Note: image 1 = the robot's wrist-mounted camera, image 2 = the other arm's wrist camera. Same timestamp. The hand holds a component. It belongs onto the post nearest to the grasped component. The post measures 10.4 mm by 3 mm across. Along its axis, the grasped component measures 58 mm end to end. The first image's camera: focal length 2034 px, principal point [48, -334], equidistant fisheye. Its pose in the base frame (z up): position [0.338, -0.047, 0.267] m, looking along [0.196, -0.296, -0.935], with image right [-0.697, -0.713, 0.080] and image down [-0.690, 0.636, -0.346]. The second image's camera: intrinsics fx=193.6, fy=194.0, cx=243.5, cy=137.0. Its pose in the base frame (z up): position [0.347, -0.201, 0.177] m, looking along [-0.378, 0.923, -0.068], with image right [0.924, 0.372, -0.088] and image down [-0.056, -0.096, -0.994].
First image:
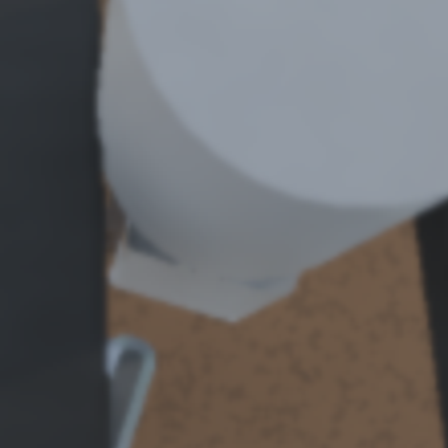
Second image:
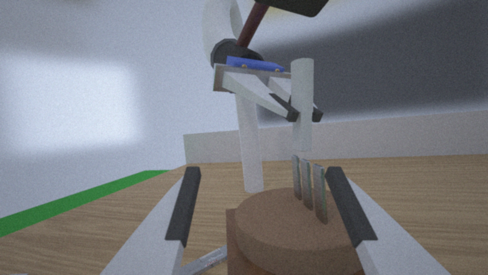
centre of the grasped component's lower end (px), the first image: [212, 175]
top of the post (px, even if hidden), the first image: [200, 134]
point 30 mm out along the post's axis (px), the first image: [304, 49]
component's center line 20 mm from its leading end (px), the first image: [247, 125]
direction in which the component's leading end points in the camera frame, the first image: [0.00, 0.36, 0.93]
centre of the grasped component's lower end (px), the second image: [301, 150]
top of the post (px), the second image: [305, 159]
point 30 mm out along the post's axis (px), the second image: [301, 113]
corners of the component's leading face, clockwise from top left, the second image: [292, 149], [302, 148], [312, 151], [300, 151]
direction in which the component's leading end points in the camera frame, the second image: [0.01, 1.00, 0.05]
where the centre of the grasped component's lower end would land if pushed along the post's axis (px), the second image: [302, 159]
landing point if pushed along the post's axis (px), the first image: [196, 186]
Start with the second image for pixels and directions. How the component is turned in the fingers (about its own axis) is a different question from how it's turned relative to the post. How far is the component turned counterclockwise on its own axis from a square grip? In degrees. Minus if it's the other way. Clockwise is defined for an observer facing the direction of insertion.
-18
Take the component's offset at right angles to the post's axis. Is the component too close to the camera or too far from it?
Too far
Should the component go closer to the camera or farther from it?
Closer
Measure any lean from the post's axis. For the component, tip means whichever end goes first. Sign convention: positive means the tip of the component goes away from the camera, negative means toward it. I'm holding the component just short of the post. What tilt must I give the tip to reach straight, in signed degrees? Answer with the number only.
2
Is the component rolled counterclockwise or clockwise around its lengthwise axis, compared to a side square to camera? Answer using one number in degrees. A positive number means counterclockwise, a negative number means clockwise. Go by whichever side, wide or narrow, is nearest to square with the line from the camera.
22
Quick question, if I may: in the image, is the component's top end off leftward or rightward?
It is off 4° rightward.
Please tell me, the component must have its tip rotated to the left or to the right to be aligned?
To the right.
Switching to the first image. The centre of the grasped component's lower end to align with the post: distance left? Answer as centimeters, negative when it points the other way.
0.0
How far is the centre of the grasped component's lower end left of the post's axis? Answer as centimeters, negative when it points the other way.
0.0
